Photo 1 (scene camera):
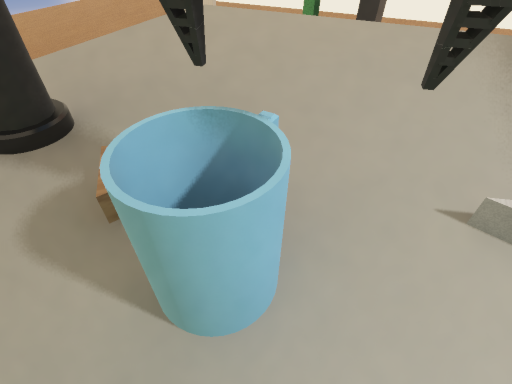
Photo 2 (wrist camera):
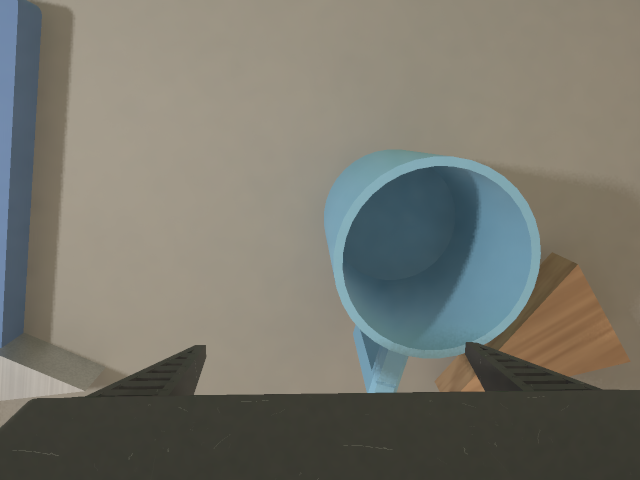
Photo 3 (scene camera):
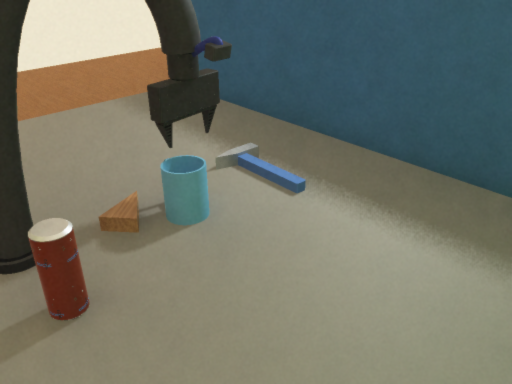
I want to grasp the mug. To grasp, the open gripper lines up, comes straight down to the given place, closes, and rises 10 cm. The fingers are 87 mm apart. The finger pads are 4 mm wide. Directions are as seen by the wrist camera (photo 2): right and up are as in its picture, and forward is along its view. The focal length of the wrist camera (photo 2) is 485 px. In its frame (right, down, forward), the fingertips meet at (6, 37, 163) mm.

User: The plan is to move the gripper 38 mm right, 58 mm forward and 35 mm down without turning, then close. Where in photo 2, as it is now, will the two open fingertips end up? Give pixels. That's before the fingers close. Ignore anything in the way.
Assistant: (319, 400) and (509, 397)

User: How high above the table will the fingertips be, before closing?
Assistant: 80 mm

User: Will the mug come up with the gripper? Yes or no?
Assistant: No

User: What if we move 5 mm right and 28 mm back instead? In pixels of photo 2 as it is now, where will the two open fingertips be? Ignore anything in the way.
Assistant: (201, 373) and (512, 370)

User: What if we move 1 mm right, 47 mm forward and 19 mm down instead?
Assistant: (234, 370) and (435, 368)

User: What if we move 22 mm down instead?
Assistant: (206, 415) and (465, 412)

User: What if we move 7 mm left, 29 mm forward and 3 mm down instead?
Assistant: (206, 341) and (426, 338)

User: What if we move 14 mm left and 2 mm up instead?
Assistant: (163, 345) and (423, 342)

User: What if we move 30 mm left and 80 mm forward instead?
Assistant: (182, 314) and (357, 312)

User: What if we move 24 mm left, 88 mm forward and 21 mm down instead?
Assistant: (200, 352) and (368, 351)

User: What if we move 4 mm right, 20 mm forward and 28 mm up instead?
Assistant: (228, 263) and (459, 262)
